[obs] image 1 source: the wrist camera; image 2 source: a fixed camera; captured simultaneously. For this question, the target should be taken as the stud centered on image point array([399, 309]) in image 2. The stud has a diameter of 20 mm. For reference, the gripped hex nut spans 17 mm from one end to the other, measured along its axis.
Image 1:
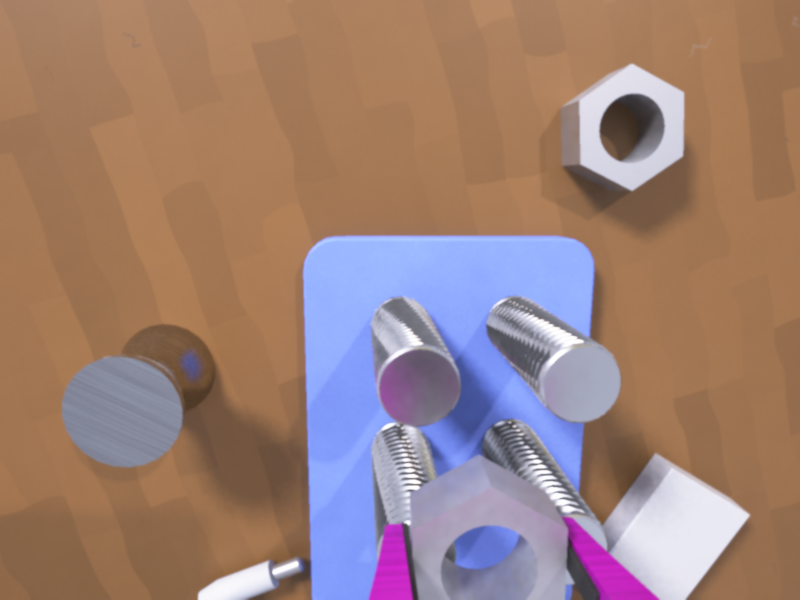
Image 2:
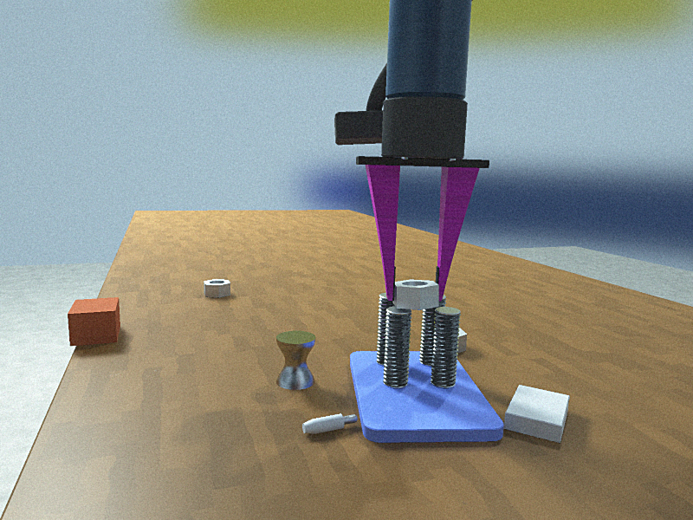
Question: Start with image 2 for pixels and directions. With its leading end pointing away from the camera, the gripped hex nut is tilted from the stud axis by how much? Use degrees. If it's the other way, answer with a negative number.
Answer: -3.0
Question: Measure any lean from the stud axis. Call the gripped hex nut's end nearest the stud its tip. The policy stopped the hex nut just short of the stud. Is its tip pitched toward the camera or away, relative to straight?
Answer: Its tip is pitched toward the camera.
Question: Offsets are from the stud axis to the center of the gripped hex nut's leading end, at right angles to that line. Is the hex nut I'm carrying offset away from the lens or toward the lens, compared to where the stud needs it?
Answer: It's offset away from the lens.
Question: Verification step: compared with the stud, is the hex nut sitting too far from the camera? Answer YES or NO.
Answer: YES
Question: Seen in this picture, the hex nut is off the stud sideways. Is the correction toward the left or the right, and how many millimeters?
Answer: Toward the left, 12.2 mm
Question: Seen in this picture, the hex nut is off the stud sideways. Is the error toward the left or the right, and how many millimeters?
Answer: Toward the right, 12.2 mm
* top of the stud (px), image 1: (417, 557)
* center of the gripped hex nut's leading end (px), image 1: (477, 528)
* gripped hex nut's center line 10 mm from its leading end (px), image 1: (483, 552)
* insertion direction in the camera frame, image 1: [-0.07, -0.19, 0.98]
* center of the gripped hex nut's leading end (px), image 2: (415, 305)
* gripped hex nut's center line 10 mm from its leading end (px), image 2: (415, 292)
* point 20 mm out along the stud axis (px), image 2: (400, 283)
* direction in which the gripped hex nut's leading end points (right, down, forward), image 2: [0.02, 0.99, 0.13]
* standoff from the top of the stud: 1.5 mm
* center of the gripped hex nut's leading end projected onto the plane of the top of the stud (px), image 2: (415, 306)
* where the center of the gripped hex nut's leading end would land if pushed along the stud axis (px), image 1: (475, 525)
